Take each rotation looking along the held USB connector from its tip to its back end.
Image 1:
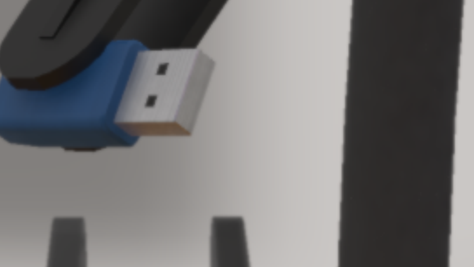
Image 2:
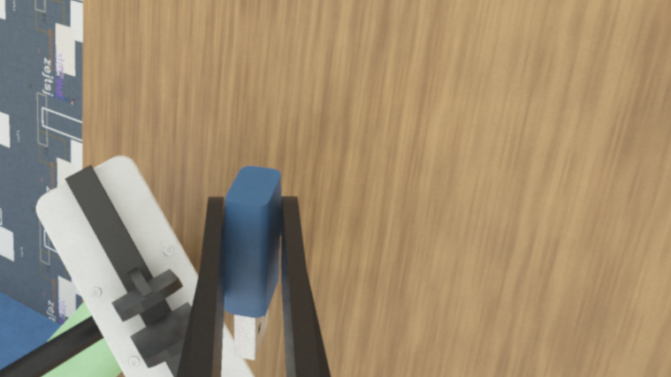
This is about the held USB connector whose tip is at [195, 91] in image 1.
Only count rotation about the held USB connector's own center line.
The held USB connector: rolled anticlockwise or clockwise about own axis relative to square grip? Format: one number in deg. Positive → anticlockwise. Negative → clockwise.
14
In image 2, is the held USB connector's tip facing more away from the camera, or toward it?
away
